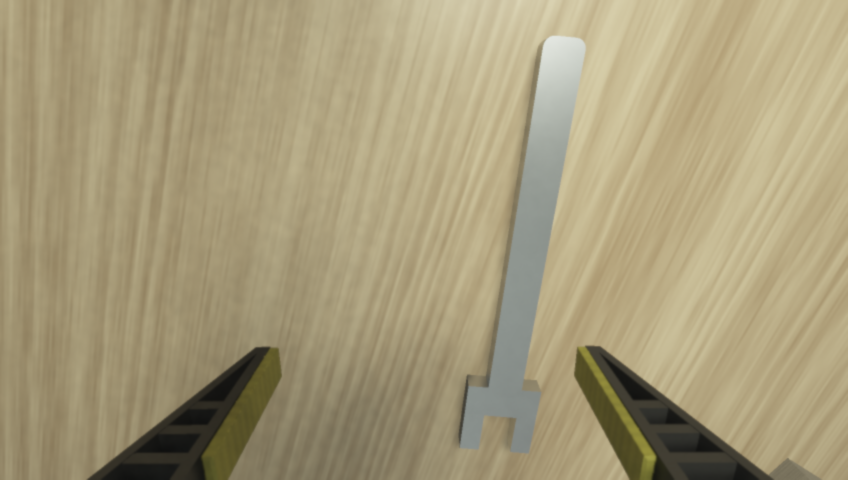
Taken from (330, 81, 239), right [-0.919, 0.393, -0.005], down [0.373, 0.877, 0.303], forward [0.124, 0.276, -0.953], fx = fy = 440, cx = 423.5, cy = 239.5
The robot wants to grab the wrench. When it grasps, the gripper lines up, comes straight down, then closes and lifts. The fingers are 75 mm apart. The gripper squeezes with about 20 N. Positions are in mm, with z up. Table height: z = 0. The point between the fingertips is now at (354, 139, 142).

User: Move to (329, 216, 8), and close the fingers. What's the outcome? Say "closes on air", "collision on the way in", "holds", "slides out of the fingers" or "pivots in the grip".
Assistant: holds
